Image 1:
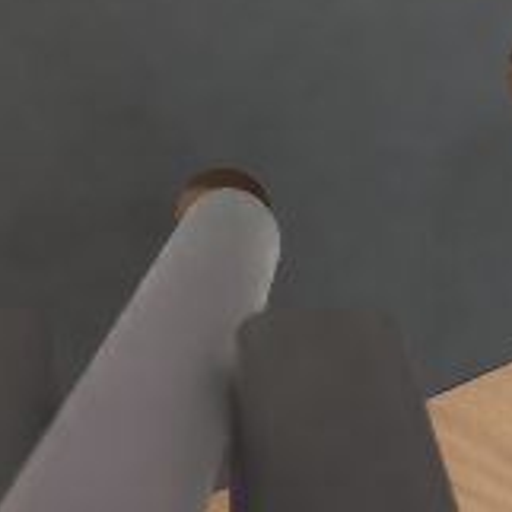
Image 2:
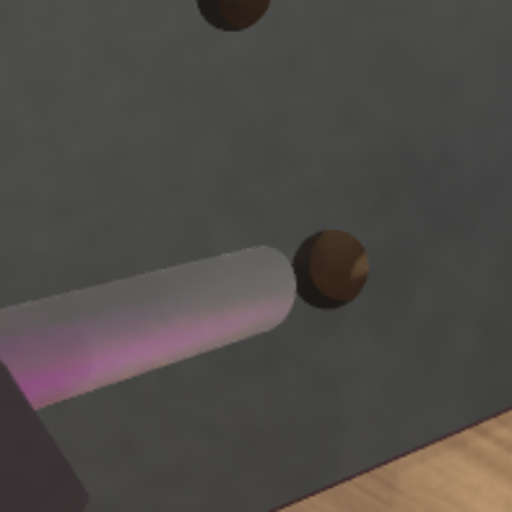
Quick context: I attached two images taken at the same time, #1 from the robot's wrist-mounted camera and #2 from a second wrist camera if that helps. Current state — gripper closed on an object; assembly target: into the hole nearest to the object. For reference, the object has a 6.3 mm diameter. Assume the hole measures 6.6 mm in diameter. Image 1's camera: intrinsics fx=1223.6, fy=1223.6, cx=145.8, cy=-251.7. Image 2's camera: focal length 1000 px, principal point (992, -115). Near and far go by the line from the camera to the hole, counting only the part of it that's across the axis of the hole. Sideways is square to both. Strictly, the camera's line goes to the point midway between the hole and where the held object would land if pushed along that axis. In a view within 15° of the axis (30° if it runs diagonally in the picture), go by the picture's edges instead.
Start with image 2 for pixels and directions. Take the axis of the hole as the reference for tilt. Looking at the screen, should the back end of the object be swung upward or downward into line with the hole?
downward
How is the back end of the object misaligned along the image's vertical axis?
Tilted up
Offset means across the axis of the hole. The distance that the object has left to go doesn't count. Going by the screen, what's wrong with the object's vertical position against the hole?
It's high
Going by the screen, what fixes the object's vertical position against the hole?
Bring it lower
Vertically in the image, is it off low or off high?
High
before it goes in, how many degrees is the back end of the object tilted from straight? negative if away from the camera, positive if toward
-9°
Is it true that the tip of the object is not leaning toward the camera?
No
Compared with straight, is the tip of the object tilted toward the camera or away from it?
The tip is tilted 9° toward the camera.
